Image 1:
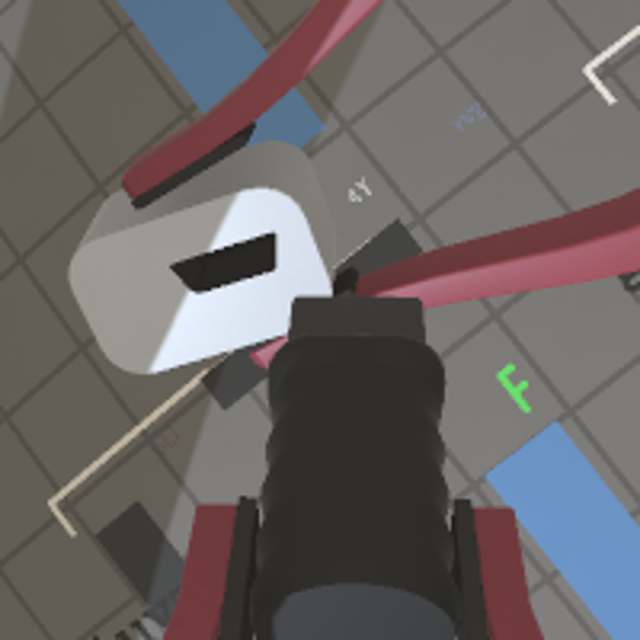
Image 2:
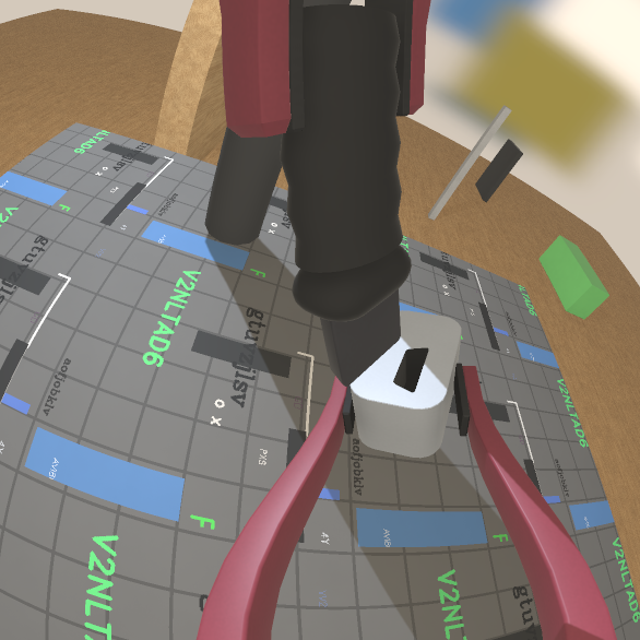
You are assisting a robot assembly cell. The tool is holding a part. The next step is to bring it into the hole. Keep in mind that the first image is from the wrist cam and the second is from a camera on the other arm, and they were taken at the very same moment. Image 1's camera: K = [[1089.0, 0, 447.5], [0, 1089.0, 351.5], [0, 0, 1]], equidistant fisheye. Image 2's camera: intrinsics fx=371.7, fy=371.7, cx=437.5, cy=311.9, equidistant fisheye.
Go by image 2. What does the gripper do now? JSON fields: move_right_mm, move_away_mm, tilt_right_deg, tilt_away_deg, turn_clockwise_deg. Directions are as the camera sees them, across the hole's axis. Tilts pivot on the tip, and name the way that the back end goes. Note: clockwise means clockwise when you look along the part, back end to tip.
{"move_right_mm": 12.0, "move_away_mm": 19.9, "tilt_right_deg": 2, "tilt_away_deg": -1, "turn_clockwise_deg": -19}
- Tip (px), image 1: (357, 314)
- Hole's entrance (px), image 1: (228, 265)
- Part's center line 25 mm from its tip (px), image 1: (355, 406)
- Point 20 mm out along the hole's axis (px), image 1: (213, 319)
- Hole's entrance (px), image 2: (411, 367)
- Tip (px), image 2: (364, 356)
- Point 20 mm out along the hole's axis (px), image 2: (411, 312)
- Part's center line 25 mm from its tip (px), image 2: (351, 253)
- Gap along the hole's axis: 22.4 mm
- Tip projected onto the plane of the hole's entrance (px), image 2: (371, 419)
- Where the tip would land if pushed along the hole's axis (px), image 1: (359, 253)
